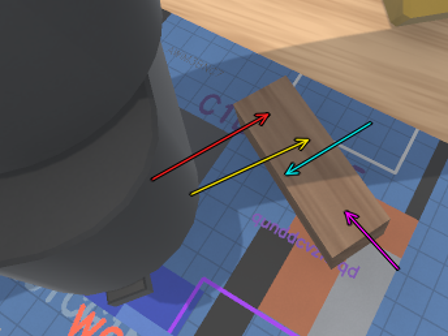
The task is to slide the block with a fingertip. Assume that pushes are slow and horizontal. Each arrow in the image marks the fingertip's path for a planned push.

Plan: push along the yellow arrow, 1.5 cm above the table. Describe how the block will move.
It slides, and turns clockwise by about 35° (seen from above).

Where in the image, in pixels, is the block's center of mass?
[307, 168]

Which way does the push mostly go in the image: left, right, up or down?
right
